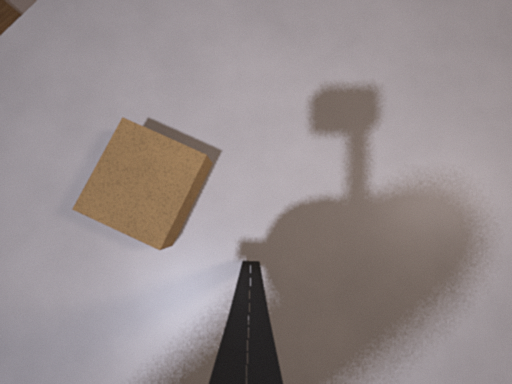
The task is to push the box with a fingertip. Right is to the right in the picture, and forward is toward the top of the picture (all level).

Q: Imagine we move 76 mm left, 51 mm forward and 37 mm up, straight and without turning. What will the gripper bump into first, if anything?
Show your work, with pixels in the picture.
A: Path of the gripper's tip: [250, 264] to [121, 188]
Height above the table: 7 mm to 43 mm
Nothing is in the way.
Answer: Nothing
